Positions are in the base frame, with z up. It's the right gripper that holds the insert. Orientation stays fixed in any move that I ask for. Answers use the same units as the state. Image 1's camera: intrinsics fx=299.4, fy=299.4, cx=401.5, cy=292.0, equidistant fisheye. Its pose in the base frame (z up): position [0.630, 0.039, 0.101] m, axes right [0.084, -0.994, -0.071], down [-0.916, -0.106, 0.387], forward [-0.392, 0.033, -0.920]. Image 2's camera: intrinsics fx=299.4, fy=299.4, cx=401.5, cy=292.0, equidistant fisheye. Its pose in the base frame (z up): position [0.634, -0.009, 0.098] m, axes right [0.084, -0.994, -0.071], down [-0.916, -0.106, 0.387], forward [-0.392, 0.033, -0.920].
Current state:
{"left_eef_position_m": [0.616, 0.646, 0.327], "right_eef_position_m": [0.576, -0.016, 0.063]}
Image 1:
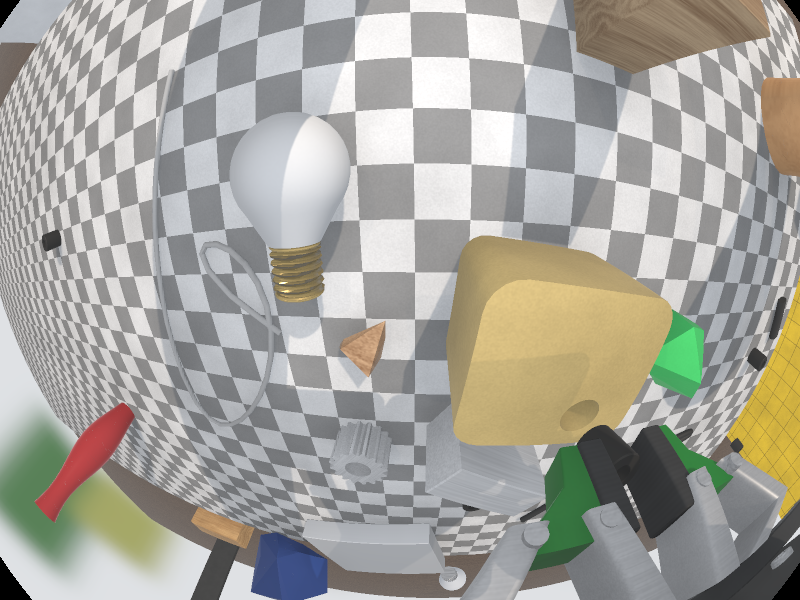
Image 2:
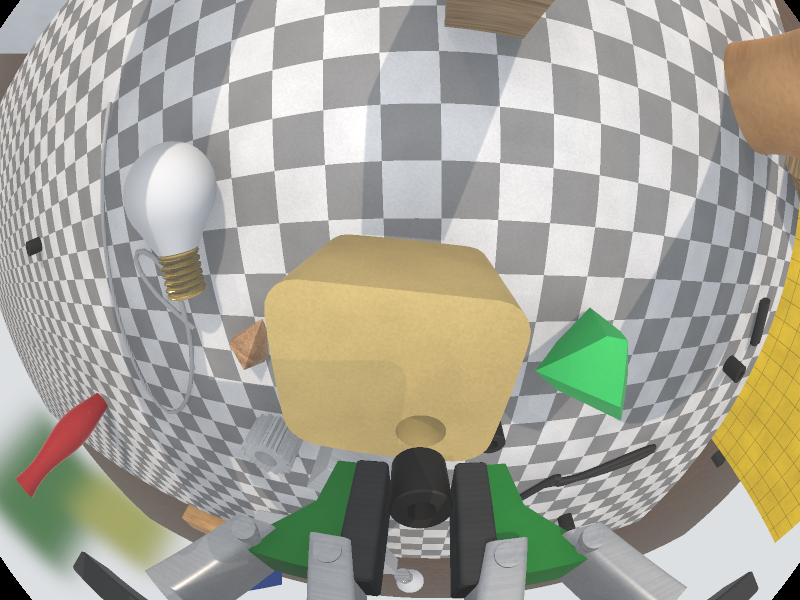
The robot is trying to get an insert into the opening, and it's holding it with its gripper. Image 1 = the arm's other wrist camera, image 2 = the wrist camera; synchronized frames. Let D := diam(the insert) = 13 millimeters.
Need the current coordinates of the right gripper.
[0.576, -0.016, 0.063]
